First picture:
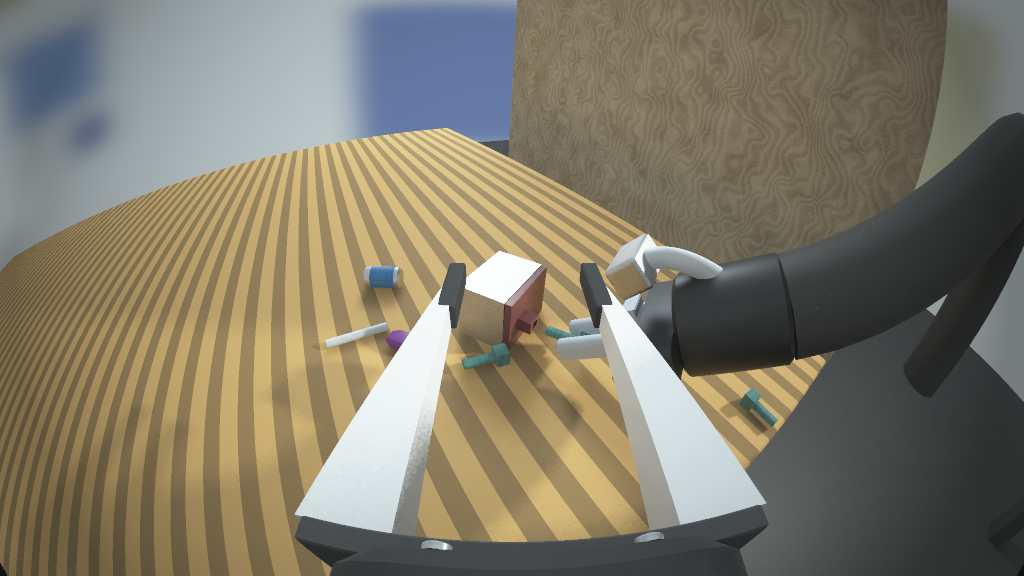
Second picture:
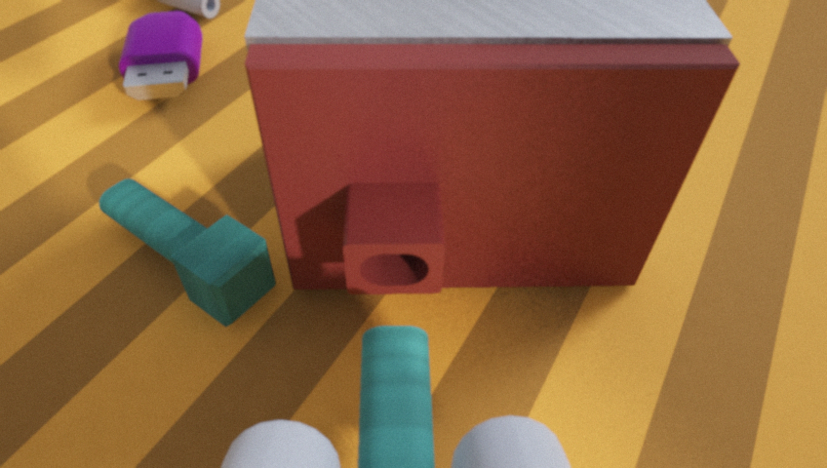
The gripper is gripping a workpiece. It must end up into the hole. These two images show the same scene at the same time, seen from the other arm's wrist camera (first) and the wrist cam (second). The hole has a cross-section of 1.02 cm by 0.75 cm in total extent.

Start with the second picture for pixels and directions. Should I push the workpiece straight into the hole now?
Yes. It's lined up and straight, so guide it straight in.
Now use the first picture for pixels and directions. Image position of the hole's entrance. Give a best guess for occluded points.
(534, 324)
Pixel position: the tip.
(547, 330)
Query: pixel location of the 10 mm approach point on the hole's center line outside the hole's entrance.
(545, 329)
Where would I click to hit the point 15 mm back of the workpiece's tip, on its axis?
(564, 336)
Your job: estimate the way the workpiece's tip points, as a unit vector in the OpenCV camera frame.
[-0.87, -0.31, 0.37]
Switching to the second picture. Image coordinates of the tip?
(395, 338)
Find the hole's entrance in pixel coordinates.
(394, 270)
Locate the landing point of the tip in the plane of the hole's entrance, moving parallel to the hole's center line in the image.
(394, 272)
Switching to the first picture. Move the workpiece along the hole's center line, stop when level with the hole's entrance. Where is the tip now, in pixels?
(534, 325)
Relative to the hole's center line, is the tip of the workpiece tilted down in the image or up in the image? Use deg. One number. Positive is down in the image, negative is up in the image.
0
